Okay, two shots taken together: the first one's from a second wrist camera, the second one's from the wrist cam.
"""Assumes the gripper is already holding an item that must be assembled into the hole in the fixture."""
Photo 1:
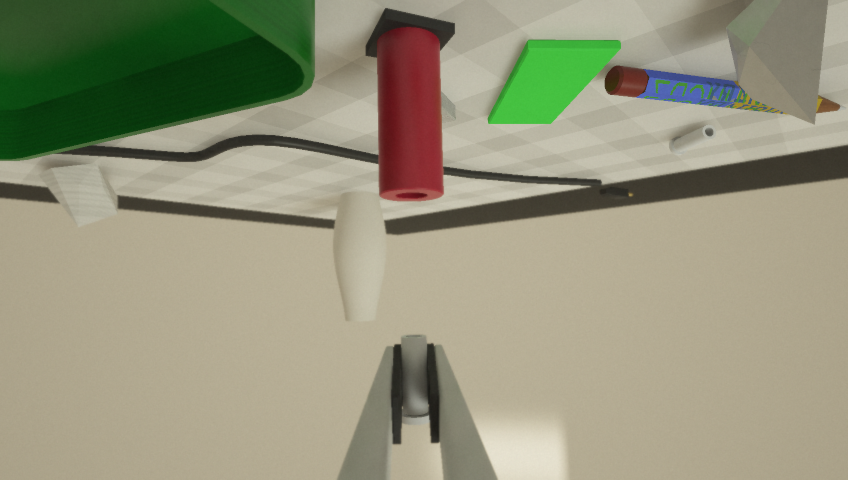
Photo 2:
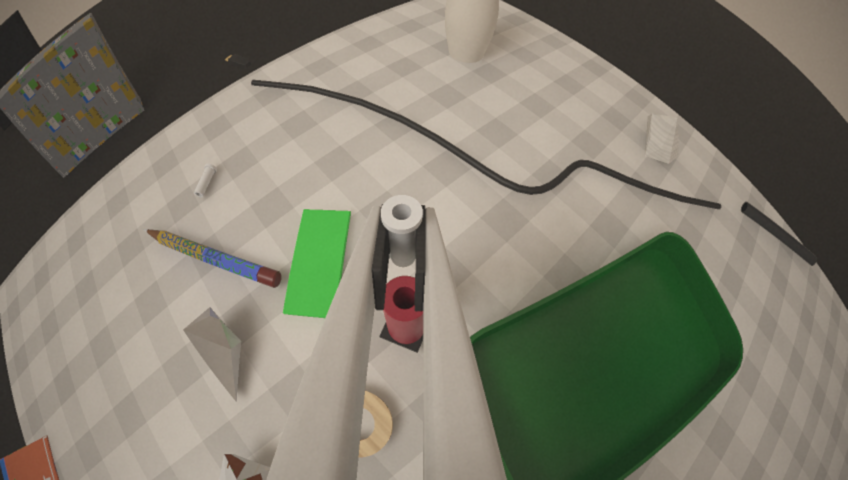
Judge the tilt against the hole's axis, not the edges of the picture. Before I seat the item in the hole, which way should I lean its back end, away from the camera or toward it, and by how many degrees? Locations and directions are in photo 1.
Toward the camera, by 2.1 degrees.
